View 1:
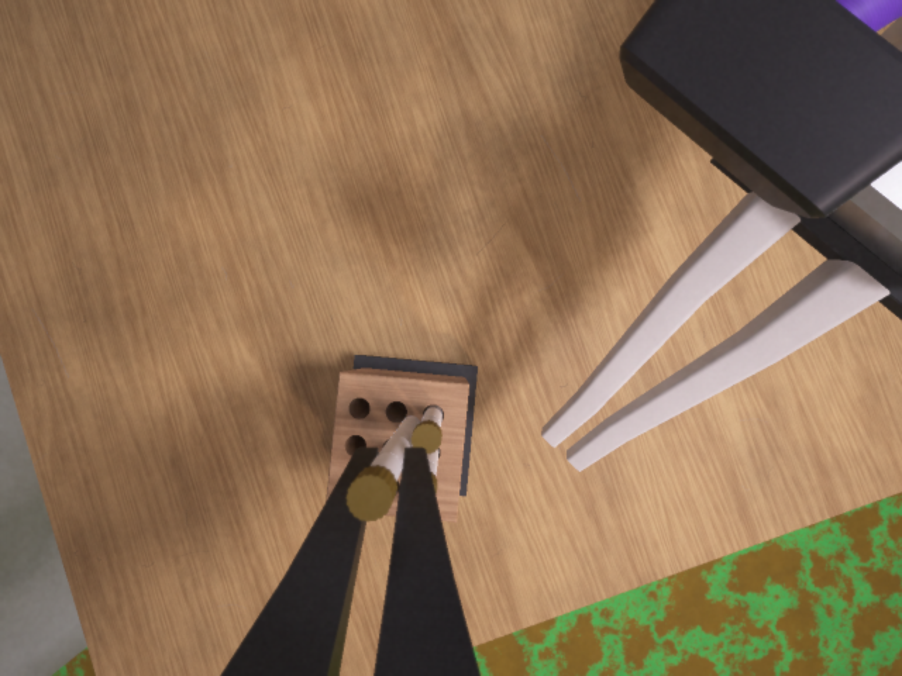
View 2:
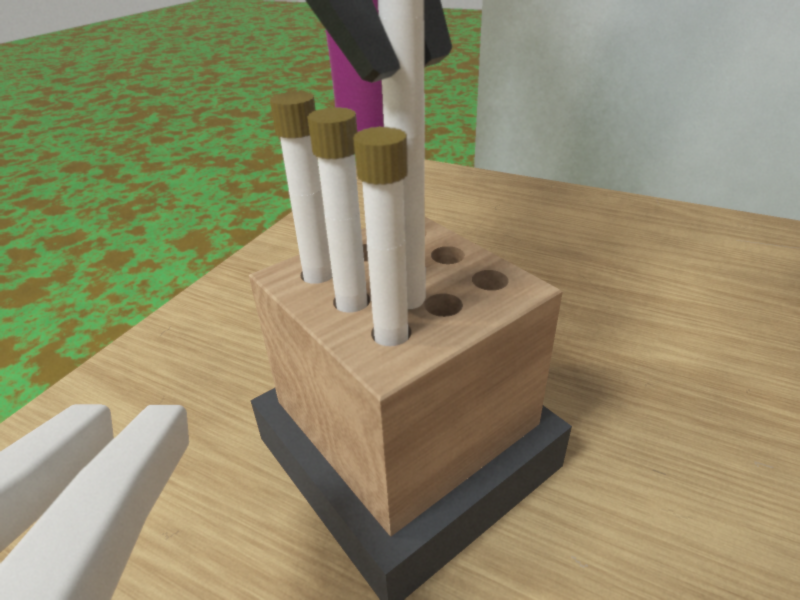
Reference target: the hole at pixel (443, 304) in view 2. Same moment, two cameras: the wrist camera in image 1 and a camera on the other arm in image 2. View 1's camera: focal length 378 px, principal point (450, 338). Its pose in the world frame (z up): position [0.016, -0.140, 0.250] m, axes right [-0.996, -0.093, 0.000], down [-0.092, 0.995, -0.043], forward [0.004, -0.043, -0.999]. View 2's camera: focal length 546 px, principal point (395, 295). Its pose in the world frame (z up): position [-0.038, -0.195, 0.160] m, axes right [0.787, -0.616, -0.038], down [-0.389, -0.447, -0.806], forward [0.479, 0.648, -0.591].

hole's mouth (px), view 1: (396, 411)
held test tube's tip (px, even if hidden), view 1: (411, 424)
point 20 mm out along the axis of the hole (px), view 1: (389, 419)
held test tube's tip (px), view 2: (409, 300)
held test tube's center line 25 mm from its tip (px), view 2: (406, 212)
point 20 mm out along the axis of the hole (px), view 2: (444, 237)
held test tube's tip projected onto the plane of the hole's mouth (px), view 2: (409, 308)
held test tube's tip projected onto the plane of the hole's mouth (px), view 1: (412, 423)

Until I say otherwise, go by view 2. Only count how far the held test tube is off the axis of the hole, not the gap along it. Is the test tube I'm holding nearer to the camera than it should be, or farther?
It's nearer than it should be.

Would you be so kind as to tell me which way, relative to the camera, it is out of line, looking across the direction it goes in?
Toward the camera

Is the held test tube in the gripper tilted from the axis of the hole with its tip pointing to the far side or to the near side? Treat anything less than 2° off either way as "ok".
ok
